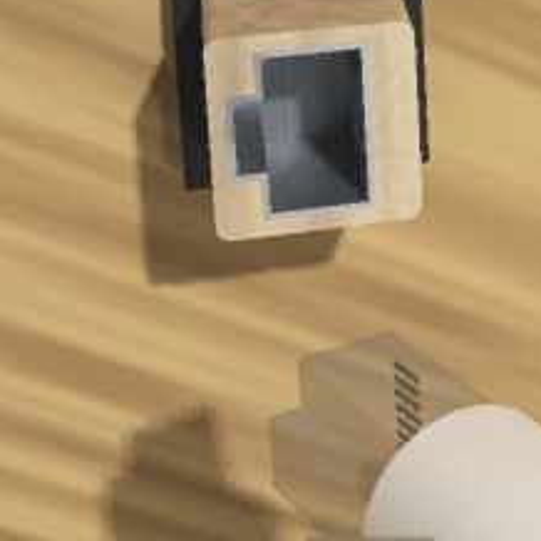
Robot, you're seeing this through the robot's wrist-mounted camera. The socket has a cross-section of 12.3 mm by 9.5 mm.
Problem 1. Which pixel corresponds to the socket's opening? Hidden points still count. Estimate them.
(315, 130)
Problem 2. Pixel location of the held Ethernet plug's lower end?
(348, 424)
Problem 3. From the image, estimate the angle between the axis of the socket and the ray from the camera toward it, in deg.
20
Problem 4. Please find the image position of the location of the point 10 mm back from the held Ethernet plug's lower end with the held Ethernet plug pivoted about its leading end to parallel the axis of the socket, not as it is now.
(360, 502)
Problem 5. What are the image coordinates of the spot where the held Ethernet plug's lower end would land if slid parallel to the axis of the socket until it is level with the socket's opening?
(324, 282)
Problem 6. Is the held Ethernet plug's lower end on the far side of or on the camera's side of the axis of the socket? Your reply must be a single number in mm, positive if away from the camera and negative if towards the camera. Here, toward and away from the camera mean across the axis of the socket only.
+12.2
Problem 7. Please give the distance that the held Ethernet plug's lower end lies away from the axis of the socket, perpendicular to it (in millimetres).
12.3
